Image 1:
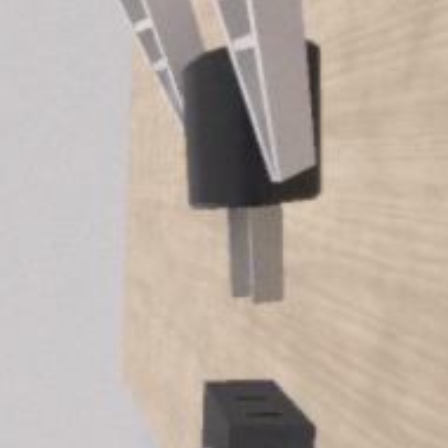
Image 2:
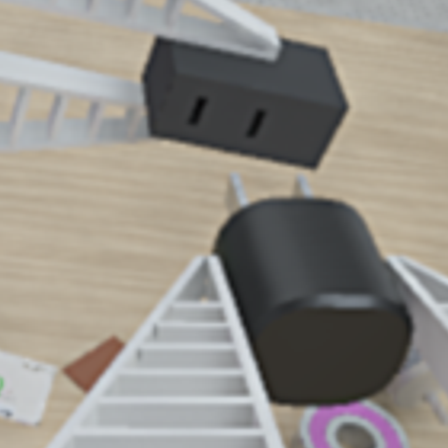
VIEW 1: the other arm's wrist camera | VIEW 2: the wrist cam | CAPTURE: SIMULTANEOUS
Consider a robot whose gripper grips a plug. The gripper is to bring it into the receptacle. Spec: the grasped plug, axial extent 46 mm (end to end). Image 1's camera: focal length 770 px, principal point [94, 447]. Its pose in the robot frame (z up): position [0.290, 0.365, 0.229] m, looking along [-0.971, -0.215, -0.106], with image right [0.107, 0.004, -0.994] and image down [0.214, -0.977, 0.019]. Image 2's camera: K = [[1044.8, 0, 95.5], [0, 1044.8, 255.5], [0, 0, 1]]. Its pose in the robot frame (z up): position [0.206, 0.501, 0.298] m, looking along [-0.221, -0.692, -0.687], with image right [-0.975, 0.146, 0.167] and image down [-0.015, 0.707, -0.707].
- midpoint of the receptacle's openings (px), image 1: [257, 406]
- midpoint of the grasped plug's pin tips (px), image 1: [255, 299]
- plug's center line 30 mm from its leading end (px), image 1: [251, 144]
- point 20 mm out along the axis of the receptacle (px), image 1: [262, 311]
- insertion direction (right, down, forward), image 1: [0.01, 0.95, 0.32]
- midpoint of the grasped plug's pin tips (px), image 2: [263, 186]
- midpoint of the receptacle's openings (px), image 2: [227, 117]
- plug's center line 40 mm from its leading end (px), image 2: [317, 332]
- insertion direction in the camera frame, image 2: [-0.04, -0.68, 0.73]
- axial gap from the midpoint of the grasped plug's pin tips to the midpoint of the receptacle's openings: 21.9 mm
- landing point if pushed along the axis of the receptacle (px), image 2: [246, 118]
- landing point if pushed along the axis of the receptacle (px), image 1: [250, 401]
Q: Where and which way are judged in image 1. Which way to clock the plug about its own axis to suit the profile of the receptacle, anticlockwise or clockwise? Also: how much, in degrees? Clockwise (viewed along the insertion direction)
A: clockwise, 10°
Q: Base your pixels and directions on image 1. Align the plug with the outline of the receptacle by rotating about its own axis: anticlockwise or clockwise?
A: clockwise
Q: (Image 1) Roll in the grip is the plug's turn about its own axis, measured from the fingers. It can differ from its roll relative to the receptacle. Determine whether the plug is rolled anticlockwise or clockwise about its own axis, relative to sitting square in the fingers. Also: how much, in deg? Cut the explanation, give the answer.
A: clockwise, 6°
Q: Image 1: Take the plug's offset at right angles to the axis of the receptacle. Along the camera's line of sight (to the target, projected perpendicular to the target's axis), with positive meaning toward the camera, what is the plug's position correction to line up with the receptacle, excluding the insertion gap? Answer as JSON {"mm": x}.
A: {"mm": 3.7}
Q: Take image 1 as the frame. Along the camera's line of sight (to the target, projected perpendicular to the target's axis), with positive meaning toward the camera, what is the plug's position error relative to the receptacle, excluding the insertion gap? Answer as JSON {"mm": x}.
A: {"mm": -3.7}
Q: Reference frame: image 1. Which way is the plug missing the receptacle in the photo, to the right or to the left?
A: It's missing it to the left.
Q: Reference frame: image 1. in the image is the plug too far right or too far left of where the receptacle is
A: too far left
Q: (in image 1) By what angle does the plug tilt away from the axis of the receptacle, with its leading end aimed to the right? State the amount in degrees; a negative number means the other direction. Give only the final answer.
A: 5
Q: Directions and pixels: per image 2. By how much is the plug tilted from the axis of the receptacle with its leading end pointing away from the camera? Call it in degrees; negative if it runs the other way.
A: 3
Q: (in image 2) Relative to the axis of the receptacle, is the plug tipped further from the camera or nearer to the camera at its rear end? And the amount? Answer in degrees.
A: nearer, 3°
